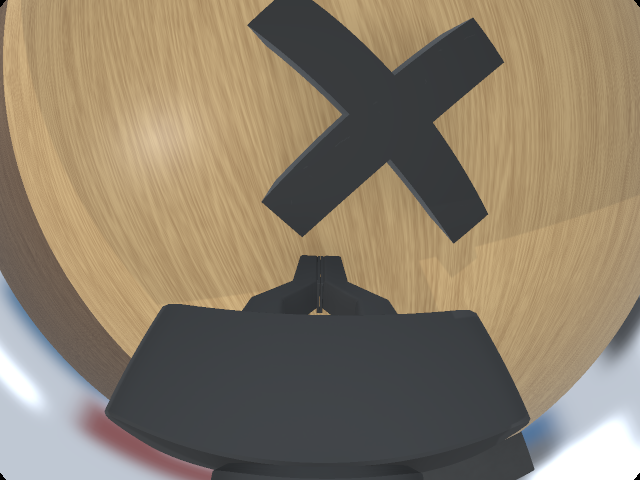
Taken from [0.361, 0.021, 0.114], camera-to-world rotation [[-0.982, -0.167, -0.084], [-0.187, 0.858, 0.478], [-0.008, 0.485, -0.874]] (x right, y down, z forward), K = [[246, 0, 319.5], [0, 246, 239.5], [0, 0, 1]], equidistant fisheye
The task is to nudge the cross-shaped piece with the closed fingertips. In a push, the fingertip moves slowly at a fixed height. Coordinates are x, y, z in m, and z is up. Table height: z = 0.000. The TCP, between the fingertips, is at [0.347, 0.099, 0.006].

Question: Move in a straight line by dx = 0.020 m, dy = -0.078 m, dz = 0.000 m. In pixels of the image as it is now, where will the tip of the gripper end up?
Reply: [307, 113]

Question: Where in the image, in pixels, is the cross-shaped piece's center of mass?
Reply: [383, 116]

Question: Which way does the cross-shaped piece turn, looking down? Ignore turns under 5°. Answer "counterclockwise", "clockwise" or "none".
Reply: clockwise
